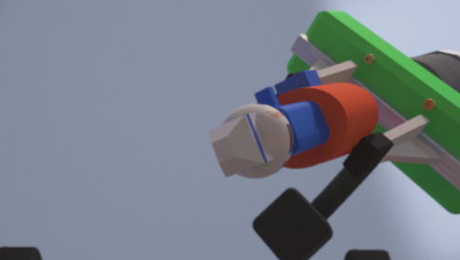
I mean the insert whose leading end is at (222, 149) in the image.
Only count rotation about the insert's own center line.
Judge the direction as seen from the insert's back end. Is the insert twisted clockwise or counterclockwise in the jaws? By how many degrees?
Counterclockwise, 29°

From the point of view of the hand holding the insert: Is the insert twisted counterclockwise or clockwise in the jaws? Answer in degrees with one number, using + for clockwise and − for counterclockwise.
-29

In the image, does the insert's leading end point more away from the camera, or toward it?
Toward

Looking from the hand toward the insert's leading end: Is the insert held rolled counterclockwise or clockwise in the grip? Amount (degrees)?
Counterclockwise, 29°
